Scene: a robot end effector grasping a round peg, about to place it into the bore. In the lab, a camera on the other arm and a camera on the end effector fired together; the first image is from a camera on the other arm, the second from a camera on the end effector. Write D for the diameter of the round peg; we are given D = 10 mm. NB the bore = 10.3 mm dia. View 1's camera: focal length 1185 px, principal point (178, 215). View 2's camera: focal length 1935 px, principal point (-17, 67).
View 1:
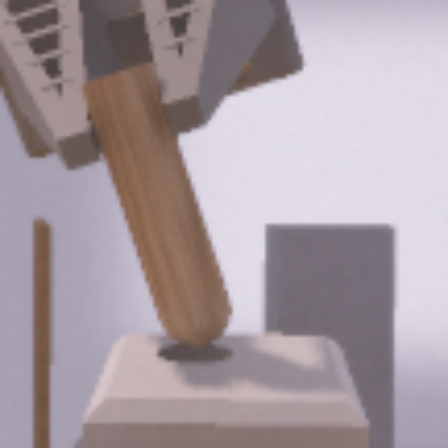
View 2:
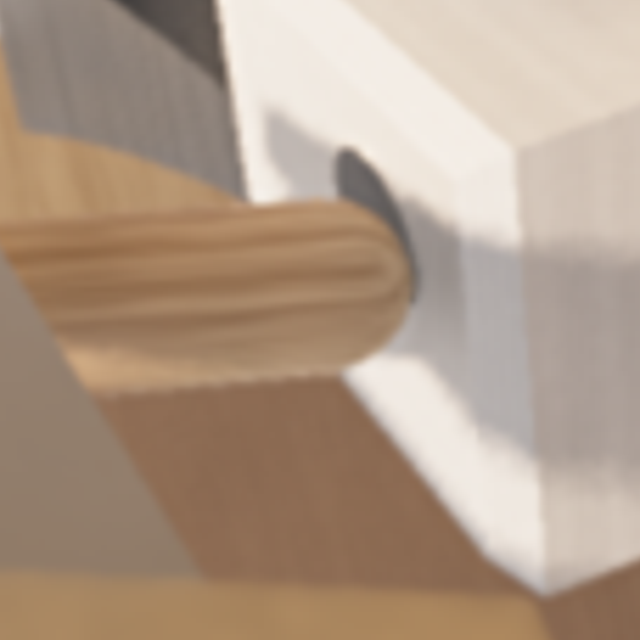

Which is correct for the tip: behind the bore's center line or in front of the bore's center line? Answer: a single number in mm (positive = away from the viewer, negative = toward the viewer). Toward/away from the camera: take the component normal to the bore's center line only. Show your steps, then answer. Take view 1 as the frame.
View 1: tip at (206, 343), bore at (195, 353)
View 2: tip at (398, 277), bore at (374, 225)
Let g be the gap along the axis, d the offset away from view 1's camera, and s the offset to the right in view 1
s ≈ 1.5 mm
In view 1 it looks 1.3 mm out along the axis: 0.97 g + 0.25 d = 1.3
In view 2 it looks 3.3 mm across the axis (down is positive): 0.62 d + 0.79 s = 3.3
Solving: g = 0.5 mm, d = 3.4 mm
So: 3.4
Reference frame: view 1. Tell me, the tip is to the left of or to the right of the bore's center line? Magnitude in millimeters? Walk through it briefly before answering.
Tip at (206, 343), bore at (195, 353)
Gap along the axis ≈ 0.5 mm
Pushed straight in, it lands at (205, 346)
Its miss has a component of 11.0 px to the right
Scale that way ≈ 7.46 px/mm
Offset = 11.0 / 7.46 = 1.5 mm
So: right, 1.5 mm
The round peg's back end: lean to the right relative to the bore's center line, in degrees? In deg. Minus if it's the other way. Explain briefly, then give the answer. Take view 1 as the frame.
Tip at (206, 343)
30 mm back along its center line: (135, 132)
If it were straight, that would be at (206, 121)
The difference has a component of 71.0 px to the left
At about 7.57 px/mm, that's 71.0 / 7.57 = 9.4 mm
Its back end leans asin(9.4 / 30) = 18° that way, so its tip points to the right
So: -18
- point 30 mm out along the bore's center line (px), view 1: (195, 126)
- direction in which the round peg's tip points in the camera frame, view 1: [0.31, 0.94, 0.13]
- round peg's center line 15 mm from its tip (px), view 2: (161, 298)
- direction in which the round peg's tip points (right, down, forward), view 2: [0.95, -0.04, 0.31]
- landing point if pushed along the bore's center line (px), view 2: (405, 275)
